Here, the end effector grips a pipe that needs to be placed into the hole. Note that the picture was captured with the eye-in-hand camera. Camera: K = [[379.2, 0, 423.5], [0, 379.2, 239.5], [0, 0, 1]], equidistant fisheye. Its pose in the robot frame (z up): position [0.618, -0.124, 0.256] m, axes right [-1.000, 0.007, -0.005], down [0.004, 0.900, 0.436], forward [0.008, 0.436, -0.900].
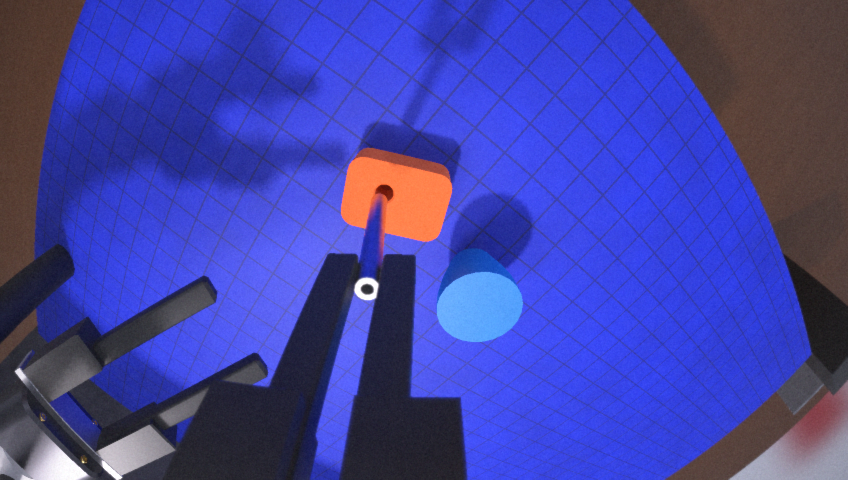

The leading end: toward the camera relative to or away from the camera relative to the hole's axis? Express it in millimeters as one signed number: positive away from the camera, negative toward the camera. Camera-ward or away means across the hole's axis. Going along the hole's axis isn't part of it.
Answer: -4.7
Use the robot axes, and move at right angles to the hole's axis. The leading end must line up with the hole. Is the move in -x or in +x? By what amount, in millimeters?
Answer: +x, 0.3 mm
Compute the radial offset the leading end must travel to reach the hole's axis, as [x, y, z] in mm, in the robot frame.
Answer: [0.3, 4.9, 0.0]
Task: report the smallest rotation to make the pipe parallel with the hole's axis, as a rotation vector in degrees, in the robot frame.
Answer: [0, 4, 0]
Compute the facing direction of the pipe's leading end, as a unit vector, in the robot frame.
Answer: [0.06, 0.00, -1.00]
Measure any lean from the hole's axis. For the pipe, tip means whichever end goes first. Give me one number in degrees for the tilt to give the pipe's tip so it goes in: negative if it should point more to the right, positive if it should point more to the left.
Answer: -3.5°
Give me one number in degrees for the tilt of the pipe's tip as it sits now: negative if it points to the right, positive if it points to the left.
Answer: +3.5°
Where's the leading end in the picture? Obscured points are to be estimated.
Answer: (379, 201)
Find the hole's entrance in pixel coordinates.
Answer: (384, 193)
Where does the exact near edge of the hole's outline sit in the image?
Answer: (386, 185)
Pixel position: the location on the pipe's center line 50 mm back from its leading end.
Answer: (373, 239)
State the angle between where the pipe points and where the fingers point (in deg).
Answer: 3.7 degrees
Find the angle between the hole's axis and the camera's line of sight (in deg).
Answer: 19.8 degrees
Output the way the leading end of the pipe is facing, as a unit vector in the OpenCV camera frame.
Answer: [-0.06, -0.43, 0.90]
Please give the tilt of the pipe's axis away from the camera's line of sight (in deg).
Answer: 20.1 degrees
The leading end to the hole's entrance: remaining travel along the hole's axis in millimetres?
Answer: 27.8 mm
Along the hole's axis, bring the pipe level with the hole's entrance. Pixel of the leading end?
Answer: (384, 186)
